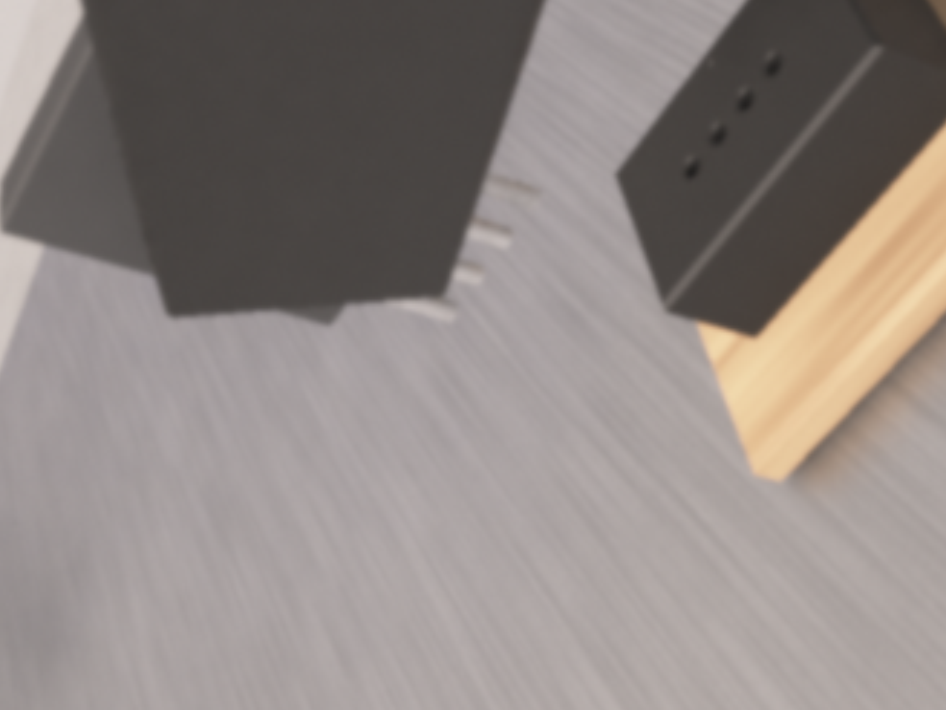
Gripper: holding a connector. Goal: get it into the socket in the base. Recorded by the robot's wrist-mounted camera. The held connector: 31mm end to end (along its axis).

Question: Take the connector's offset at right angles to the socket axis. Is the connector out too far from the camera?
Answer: No
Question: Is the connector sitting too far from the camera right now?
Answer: No
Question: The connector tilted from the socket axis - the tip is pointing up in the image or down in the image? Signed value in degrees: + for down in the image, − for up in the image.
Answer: 1
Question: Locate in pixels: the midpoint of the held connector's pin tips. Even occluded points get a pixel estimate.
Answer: x=492, y=256
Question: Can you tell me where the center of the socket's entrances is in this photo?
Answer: x=731, y=116
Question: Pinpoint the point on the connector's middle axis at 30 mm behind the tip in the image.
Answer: x=53, y=119
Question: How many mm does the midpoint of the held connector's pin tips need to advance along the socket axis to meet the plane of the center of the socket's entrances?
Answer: 22 mm
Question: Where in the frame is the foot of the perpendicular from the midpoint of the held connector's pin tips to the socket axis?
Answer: x=478, y=29
